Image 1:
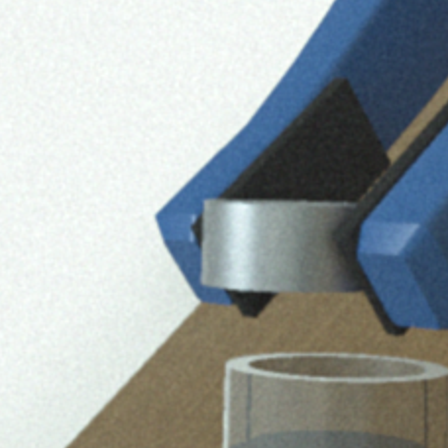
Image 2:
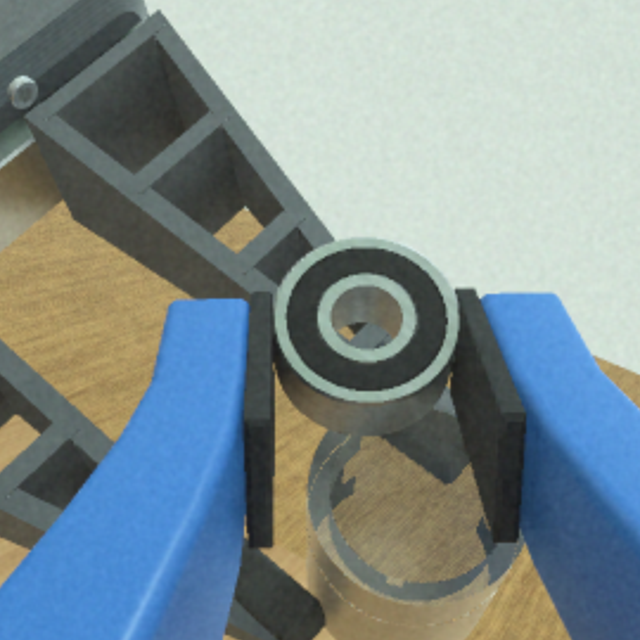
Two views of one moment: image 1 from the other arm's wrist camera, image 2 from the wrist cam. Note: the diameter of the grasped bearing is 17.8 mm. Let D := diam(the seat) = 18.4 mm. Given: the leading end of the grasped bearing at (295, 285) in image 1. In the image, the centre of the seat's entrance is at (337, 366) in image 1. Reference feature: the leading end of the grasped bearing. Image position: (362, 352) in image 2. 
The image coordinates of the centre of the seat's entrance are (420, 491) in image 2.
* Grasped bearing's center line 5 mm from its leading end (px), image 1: (296, 232)
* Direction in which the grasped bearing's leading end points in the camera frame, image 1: [-0.03, 0.99, -0.13]
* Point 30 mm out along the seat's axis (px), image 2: (454, 371)
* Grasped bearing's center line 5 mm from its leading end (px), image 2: (365, 330)
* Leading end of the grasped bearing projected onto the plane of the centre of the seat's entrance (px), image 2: (359, 387)
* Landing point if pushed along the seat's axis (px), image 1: (293, 381)
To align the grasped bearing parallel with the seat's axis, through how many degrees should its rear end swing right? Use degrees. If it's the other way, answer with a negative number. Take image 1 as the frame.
0
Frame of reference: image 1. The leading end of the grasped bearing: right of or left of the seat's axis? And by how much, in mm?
4 mm left
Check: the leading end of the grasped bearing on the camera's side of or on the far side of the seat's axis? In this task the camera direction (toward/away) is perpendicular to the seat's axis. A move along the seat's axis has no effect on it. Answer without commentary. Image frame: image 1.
Camera's side
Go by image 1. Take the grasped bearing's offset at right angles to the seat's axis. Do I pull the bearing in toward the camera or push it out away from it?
Push it out away from the camera, 12 mm.
